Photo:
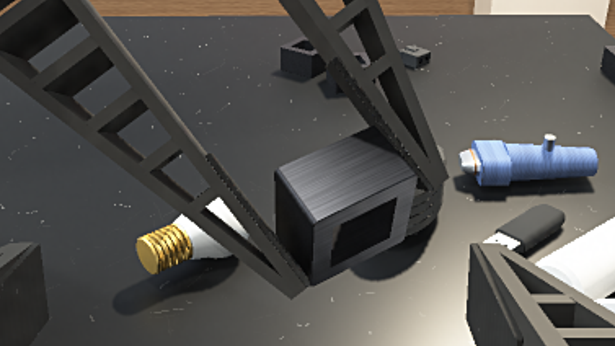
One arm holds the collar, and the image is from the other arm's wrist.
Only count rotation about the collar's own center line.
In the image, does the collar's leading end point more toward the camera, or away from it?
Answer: Toward
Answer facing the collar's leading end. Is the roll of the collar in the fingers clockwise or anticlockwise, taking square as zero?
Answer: Clockwise
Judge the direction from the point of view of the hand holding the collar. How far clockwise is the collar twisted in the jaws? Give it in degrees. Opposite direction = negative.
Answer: -20.8
